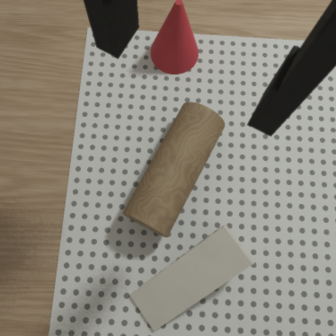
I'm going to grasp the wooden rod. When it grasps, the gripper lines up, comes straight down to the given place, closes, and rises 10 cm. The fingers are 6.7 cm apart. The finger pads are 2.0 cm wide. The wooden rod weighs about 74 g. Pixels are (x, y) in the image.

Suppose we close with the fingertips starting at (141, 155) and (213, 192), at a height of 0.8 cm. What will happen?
It's held firmly, and lifts cleanly.
